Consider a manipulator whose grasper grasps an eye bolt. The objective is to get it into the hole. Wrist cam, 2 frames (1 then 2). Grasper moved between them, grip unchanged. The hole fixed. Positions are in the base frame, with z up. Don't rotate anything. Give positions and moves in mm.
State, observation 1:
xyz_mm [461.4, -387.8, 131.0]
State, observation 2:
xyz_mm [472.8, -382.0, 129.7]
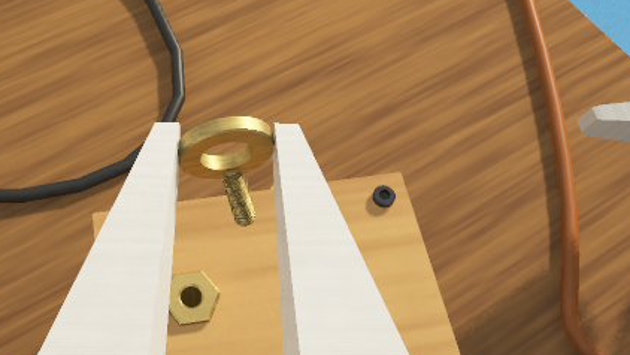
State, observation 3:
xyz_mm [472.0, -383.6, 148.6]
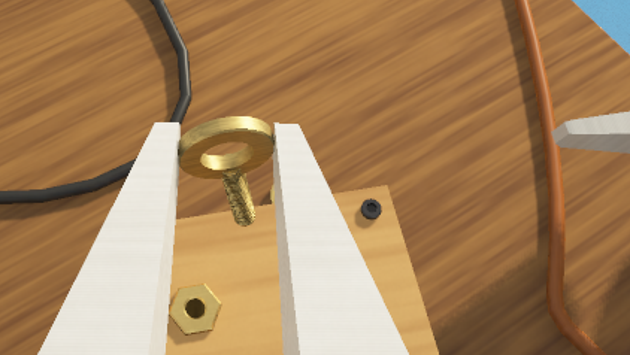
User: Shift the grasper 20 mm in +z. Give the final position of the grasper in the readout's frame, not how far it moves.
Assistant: [472.0, -383.6, 168.6]

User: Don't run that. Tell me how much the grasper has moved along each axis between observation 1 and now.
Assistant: [10.6, 4.2, 17.6]

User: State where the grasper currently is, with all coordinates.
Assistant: [472.0, -383.6, 148.6]
